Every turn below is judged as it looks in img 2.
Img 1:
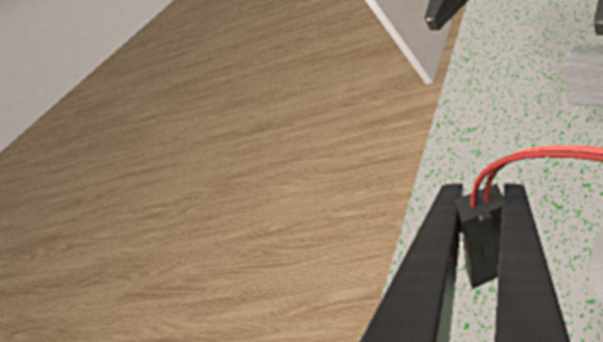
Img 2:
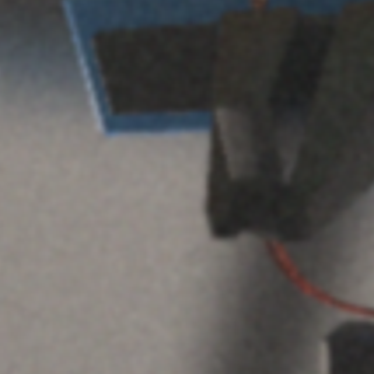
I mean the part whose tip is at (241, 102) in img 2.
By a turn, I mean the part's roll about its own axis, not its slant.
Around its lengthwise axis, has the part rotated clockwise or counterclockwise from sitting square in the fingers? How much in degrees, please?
24° clockwise
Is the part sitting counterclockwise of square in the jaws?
no
